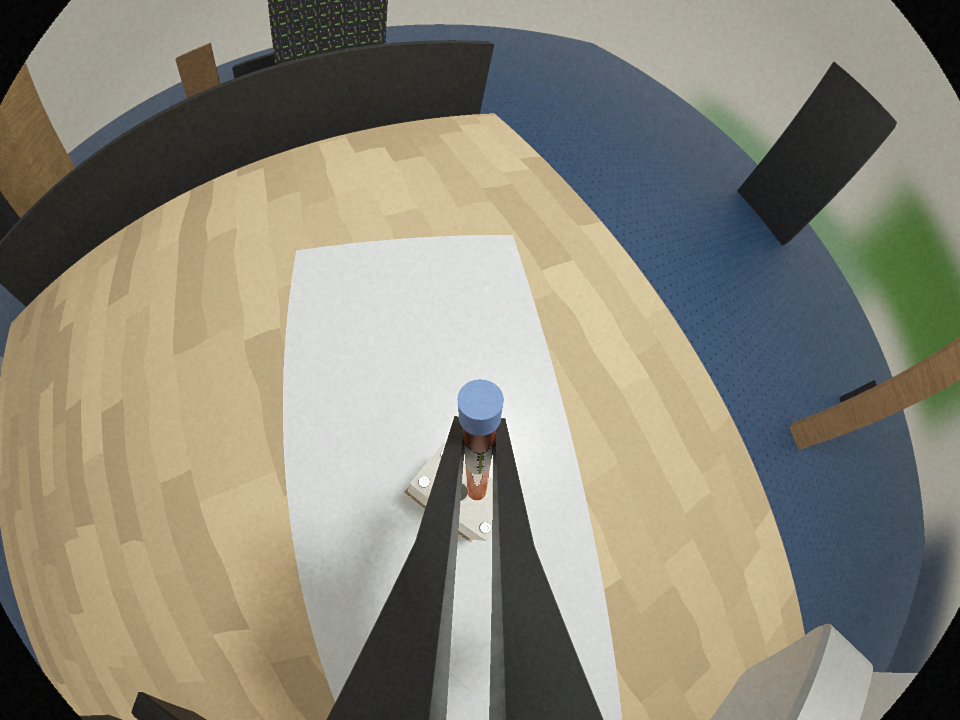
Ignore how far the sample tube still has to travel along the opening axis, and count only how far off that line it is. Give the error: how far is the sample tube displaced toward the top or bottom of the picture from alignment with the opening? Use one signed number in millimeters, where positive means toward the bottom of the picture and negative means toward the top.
+4.3 mm
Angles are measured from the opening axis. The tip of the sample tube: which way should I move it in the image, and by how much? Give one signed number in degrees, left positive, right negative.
12°
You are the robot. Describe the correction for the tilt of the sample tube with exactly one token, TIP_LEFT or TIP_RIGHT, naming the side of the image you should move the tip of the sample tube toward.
TIP_LEFT
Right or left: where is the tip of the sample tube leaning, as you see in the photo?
right
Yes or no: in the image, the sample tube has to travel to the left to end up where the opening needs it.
Yes
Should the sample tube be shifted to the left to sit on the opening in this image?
Yes
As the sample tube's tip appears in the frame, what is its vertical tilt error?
Tip tilted down
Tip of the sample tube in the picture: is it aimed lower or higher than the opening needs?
lower
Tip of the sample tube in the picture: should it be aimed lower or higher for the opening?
higher
